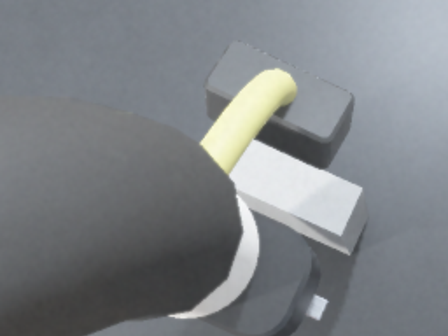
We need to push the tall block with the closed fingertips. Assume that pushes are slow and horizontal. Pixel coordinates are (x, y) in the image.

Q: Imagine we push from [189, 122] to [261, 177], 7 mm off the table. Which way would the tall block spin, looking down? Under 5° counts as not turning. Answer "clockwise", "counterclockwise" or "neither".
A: neither
